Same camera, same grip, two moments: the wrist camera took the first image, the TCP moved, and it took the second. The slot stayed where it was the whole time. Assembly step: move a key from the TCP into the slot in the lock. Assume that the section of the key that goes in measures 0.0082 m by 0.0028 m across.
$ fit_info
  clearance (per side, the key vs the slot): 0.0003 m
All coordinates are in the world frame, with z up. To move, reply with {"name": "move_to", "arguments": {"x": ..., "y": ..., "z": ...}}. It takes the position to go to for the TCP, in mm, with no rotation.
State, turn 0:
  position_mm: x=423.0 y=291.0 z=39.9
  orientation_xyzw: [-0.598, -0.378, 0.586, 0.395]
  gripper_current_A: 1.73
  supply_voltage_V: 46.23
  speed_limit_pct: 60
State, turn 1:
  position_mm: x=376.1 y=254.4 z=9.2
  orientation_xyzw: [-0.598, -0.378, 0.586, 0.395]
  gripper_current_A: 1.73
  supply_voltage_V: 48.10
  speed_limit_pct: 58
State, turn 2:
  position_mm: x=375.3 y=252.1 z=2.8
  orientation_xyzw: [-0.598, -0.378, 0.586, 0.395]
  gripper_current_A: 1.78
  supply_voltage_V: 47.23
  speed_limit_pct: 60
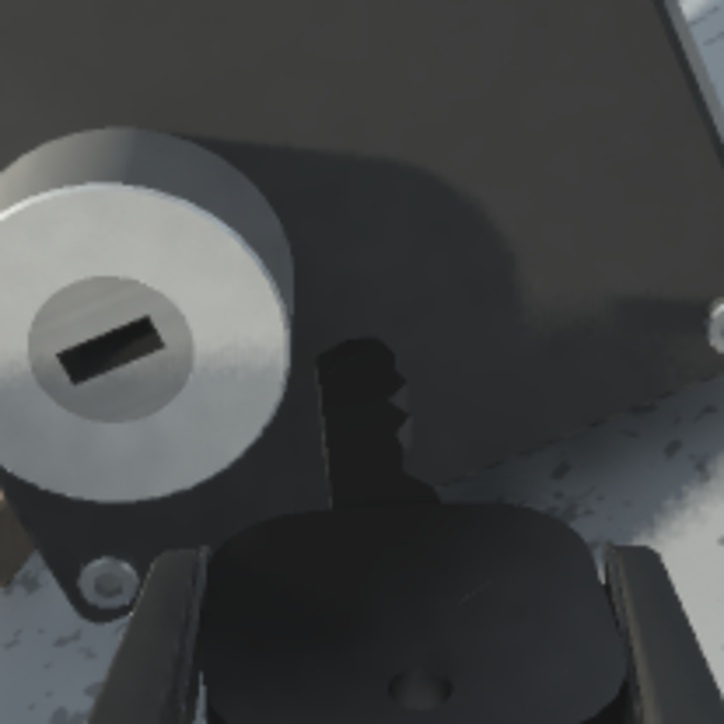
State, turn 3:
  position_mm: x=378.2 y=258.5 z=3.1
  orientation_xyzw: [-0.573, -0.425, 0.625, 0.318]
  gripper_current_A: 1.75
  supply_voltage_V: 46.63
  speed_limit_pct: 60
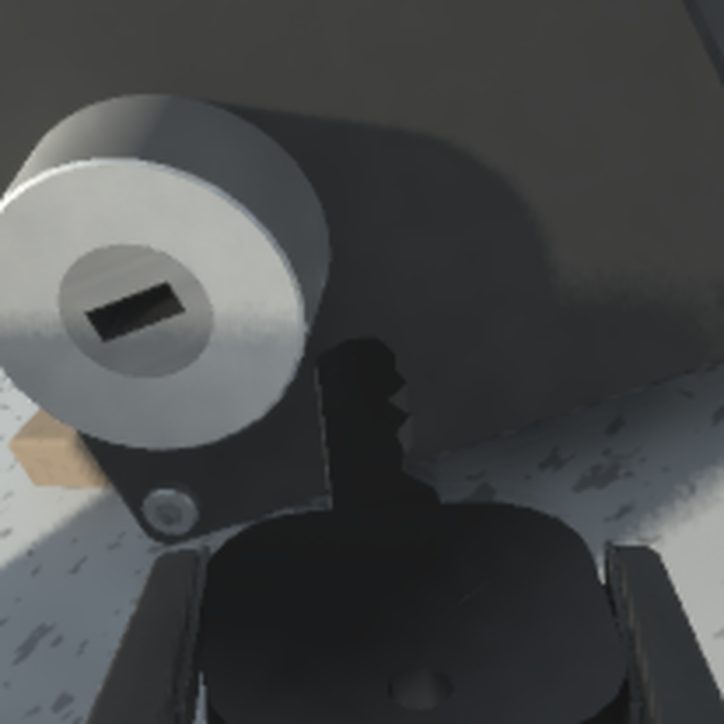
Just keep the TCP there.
{"name": "move_to", "arguments": {"x": 378.2, "y": 258.5, "z": 3.1}}
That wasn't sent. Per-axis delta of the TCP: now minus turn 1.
x=2.1 y=4.1 z=-6.1
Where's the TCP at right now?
x=378.2 y=258.5 z=3.1
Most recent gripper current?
1.75 A
